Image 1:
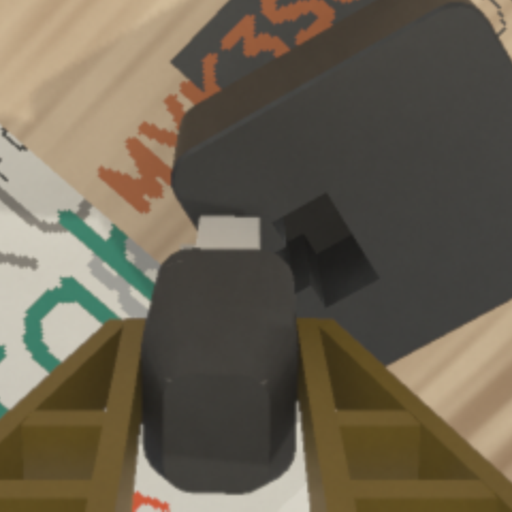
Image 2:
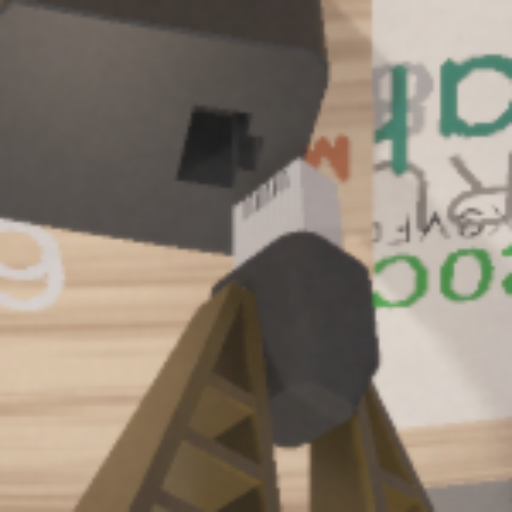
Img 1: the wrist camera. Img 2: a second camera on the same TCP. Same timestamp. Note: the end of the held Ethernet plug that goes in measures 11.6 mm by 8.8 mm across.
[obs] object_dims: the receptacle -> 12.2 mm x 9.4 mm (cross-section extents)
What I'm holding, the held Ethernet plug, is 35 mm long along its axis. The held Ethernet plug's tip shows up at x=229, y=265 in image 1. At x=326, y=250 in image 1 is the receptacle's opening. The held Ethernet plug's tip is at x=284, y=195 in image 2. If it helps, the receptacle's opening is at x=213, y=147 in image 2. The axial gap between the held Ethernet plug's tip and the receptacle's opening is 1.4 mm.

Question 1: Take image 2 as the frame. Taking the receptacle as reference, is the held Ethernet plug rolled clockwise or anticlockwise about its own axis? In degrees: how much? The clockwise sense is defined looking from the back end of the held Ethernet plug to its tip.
clockwise, 31°
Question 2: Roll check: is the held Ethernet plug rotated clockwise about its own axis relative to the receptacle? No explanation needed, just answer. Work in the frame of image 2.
yes
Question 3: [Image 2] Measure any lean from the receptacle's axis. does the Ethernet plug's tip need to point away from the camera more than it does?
yes
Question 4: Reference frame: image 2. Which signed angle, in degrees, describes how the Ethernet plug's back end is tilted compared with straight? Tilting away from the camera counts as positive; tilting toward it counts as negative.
+2°
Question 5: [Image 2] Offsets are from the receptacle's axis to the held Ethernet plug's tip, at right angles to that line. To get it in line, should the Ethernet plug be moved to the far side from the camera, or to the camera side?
To the camera side, 6.8 mm.
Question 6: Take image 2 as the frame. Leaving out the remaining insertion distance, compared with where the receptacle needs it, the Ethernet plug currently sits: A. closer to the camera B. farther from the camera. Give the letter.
B
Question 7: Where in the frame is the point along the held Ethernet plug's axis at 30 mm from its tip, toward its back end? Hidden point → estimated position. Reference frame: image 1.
x=218, y=405
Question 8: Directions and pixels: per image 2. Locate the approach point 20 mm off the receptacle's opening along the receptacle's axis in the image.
x=212, y=261
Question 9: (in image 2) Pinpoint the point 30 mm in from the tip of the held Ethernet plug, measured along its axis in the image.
x=295, y=383
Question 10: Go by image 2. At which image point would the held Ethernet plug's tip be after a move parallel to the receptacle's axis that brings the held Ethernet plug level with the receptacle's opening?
x=284, y=187
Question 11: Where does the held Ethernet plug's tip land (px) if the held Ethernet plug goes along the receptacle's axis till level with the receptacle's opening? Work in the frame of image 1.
x=230, y=259
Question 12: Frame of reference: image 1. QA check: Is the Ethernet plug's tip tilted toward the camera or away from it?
The tip is tilted 2° away from the camera.
